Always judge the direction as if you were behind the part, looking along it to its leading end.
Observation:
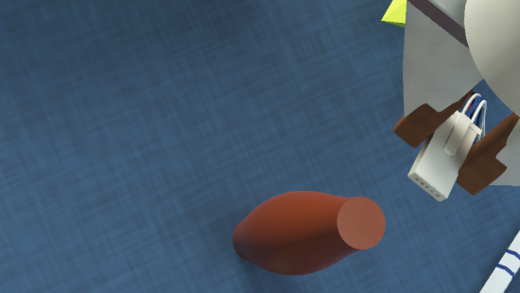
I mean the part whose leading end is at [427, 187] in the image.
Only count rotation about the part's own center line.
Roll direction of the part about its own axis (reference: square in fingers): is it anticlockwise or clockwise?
anticlockwise
